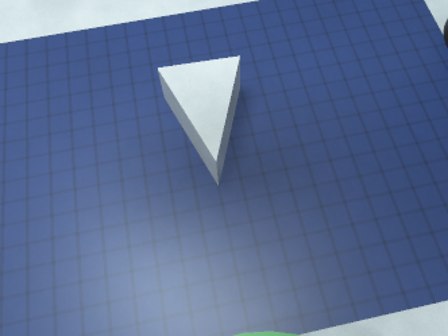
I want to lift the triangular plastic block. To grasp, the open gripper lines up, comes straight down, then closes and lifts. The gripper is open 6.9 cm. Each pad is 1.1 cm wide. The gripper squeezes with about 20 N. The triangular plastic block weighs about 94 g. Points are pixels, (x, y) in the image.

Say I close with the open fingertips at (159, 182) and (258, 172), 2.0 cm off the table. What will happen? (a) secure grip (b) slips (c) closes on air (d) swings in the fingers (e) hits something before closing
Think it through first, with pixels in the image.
Way in: clear.
The fingers overlap it by 1.9 cm from their tips.
Width at the pads: 0.1 cm
Once gripped, the pads press on it about 20° from head-on.
Weight: about 94 g
Center of mass: (205, 107), 5.5 cm horizontally from the middle of where it's gripped
The pads can hold that.
Answer: a
